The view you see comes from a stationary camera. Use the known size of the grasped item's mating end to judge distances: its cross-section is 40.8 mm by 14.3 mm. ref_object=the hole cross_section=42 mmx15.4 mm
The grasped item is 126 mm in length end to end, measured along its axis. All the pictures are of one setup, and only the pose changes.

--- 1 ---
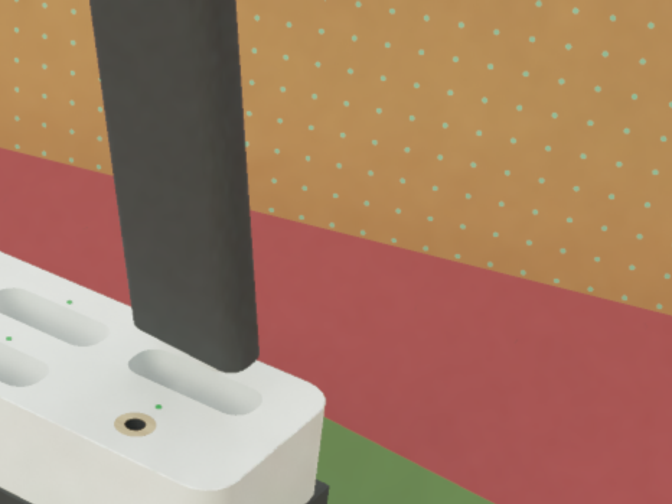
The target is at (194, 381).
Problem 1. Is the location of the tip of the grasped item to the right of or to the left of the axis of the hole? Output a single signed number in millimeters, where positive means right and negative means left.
-0.6
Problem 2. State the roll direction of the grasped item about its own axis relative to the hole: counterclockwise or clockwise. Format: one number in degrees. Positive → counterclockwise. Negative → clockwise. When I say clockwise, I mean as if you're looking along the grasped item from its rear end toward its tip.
-6
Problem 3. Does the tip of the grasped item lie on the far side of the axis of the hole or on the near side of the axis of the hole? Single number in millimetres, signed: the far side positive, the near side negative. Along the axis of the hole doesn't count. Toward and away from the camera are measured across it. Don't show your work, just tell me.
+2.9
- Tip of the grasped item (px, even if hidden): (195, 337)
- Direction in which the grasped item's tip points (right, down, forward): [0.07, 0.76, 0.65]

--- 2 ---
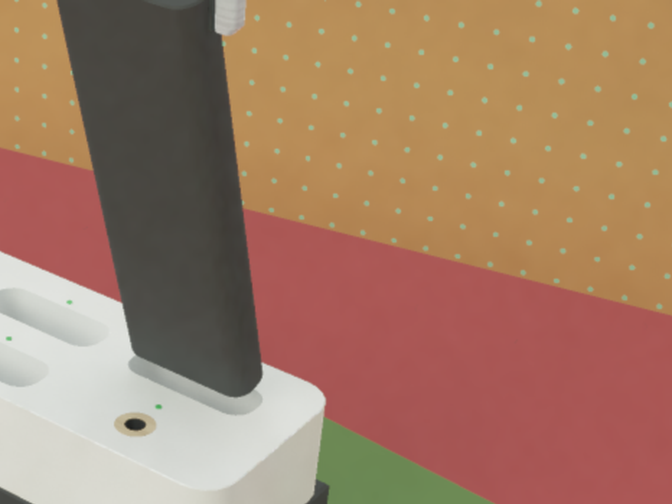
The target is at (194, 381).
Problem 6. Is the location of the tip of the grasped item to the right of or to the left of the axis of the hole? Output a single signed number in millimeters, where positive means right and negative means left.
+0.1
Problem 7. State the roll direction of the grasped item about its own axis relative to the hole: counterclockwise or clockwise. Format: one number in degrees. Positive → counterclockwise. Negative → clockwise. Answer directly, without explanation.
0
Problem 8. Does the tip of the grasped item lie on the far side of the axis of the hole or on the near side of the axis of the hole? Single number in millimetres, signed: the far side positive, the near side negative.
0.0
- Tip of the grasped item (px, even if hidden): (196, 360)
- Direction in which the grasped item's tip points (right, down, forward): [0.10, 0.68, 0.73]

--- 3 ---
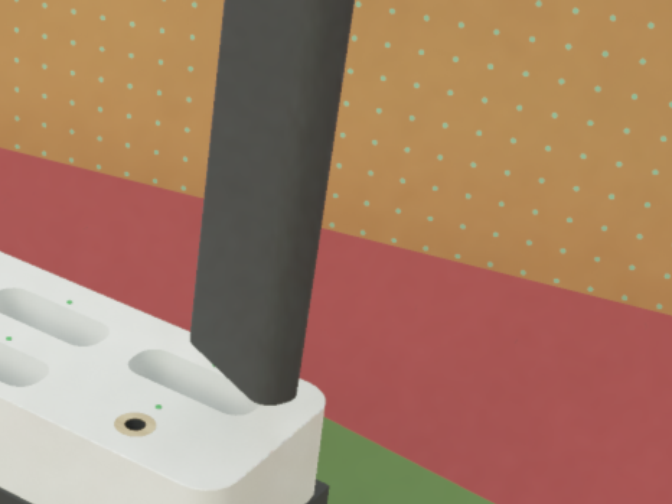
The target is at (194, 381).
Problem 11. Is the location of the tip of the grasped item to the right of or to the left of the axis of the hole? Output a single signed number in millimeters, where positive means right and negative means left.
+12.7
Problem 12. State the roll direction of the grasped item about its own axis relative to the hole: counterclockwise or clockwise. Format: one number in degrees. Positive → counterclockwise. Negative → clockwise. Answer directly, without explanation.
-25
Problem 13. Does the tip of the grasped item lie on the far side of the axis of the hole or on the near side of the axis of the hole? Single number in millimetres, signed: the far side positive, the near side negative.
-12.9
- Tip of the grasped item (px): (241, 367)
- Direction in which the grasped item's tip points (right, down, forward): [-0.10, 0.86, 0.49]

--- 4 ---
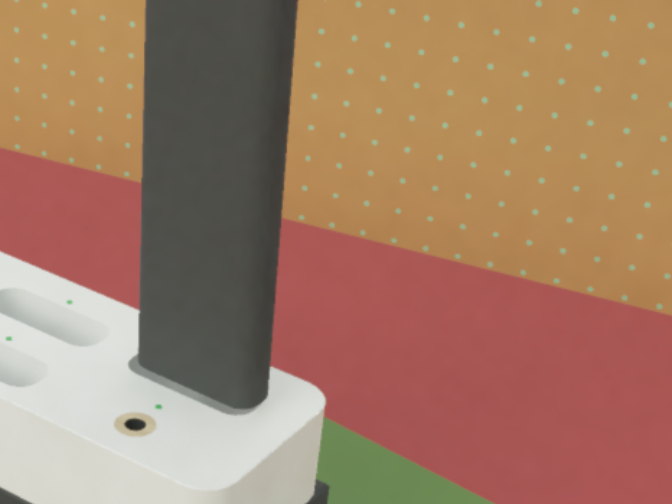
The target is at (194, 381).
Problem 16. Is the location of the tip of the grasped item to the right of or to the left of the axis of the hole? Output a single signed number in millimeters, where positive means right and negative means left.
+2.0
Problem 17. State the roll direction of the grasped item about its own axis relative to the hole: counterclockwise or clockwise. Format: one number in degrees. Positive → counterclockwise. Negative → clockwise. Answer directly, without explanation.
-2
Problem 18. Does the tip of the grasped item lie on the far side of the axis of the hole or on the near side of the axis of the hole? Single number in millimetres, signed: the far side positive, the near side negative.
-1.3
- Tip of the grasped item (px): (202, 378)
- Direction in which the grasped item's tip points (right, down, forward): [-0.05, 0.85, 0.52]

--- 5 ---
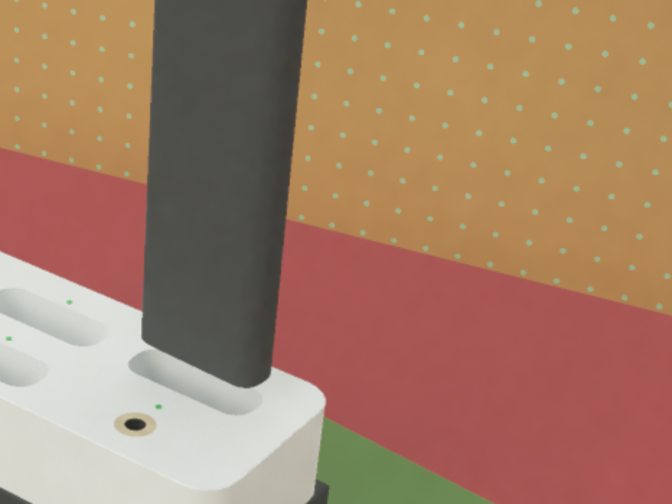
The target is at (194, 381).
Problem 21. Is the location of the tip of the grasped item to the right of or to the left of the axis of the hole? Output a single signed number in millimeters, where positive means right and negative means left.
+2.4
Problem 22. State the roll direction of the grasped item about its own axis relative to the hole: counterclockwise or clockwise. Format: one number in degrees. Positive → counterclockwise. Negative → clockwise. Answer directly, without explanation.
-3
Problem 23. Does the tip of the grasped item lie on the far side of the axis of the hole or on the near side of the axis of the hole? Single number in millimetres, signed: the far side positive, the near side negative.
+0.5
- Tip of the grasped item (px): (205, 355)
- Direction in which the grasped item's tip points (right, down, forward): [-0.06, 0.84, 0.54]

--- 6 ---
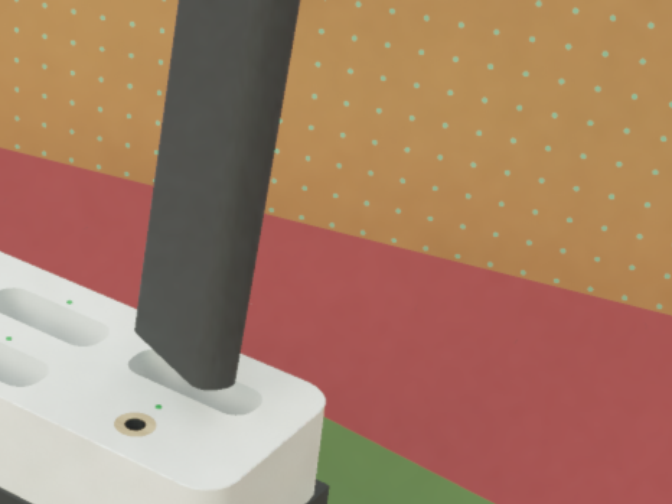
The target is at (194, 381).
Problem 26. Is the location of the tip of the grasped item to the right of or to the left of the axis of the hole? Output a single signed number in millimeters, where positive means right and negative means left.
-3.5
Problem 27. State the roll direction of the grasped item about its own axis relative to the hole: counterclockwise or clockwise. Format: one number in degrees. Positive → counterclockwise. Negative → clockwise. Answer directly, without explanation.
-25
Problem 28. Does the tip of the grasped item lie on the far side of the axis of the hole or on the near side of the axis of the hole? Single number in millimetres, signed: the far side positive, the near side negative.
-1.5
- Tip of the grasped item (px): (183, 356)
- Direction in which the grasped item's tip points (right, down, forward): [-0.15, 0.89, 0.44]

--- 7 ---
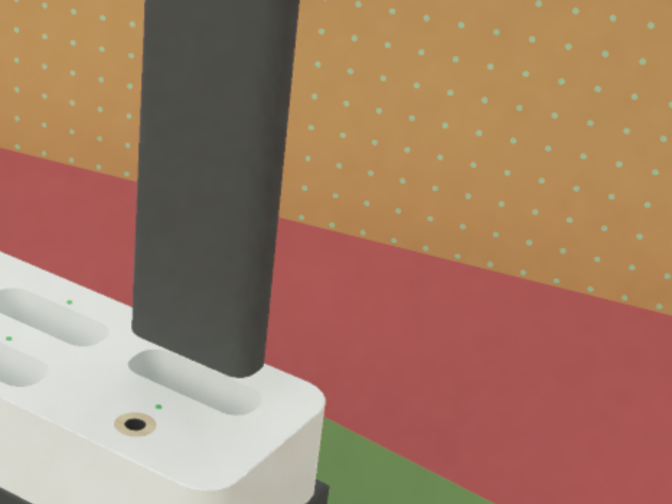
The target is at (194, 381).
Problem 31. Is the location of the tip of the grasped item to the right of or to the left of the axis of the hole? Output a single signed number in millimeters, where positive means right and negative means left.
0.0
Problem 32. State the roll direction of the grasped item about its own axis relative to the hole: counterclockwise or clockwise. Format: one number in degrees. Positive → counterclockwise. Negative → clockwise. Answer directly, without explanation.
0
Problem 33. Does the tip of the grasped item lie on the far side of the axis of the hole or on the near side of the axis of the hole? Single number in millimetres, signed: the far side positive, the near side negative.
0.0
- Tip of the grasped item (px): (196, 346)
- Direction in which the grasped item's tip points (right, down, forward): [-0.07, 0.85, 0.53]

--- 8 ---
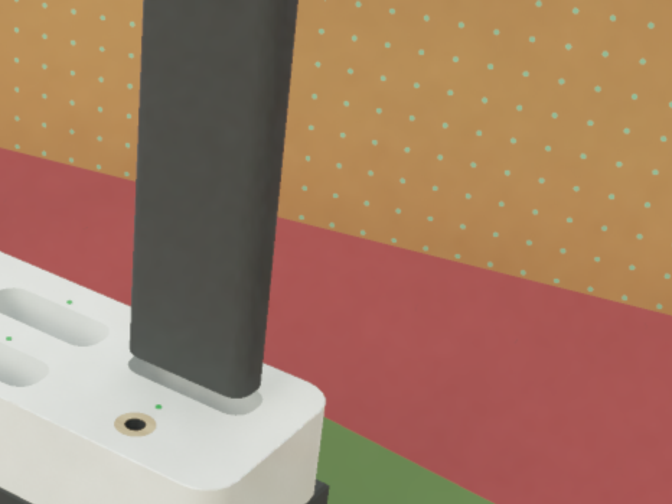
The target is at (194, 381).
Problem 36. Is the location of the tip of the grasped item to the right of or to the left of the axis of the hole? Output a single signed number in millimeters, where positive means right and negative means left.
-0.4
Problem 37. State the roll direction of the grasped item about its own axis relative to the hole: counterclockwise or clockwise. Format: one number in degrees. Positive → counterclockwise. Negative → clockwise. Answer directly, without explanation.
0
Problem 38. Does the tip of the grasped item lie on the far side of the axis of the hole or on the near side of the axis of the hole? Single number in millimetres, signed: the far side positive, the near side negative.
-0.3
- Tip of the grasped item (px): (194, 367)
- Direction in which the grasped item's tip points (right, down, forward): [-0.07, 0.85, 0.53]
